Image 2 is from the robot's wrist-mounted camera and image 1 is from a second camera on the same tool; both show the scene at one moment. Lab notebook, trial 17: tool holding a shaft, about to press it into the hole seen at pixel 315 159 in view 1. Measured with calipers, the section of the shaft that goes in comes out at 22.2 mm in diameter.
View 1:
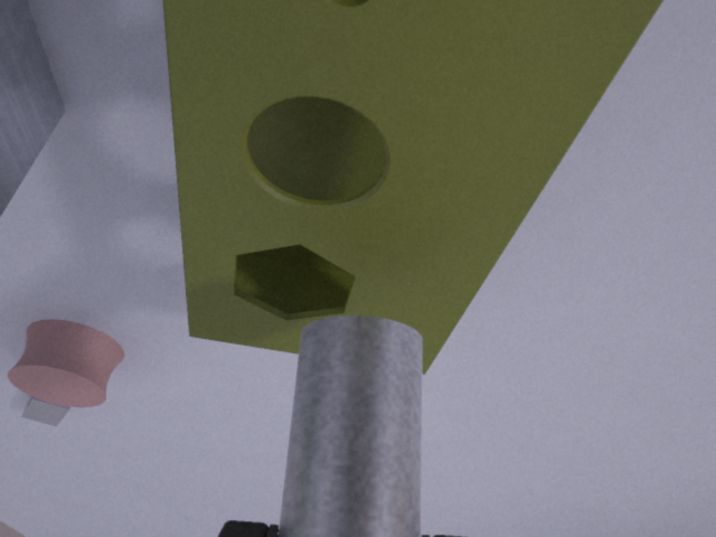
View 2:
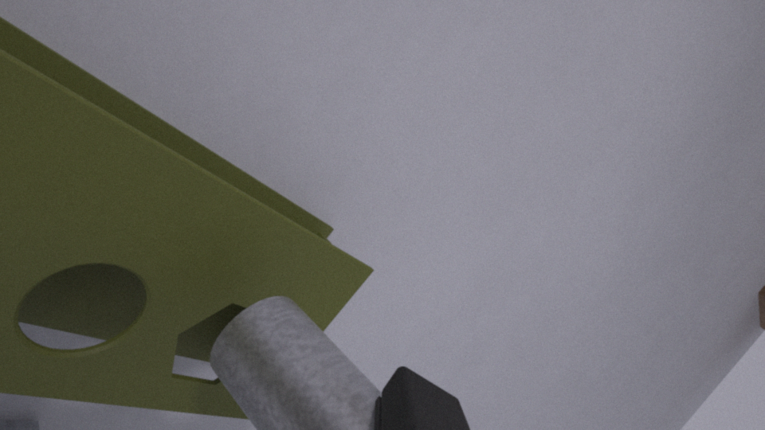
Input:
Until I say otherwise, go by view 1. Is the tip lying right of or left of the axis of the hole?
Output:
Right

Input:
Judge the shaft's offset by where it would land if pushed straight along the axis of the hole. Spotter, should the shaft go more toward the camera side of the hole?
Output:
Yes

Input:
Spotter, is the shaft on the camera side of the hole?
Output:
No

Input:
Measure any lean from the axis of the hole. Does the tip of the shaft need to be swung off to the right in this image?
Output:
Yes.

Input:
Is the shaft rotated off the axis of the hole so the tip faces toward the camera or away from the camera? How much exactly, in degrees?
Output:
10° toward

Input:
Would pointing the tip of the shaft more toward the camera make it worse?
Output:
Yes
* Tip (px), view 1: [361, 338]
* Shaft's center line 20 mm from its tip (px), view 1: [354, 452]
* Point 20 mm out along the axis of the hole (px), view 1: [298, 256]
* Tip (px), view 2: [256, 336]
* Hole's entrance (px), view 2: [87, 311]
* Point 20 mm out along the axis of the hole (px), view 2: [106, 383]
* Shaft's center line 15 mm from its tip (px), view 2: [296, 383]
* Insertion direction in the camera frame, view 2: [-0.57, -0.50, 0.65]
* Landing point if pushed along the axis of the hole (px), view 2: [231, 294]
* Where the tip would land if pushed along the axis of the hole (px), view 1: [367, 272]
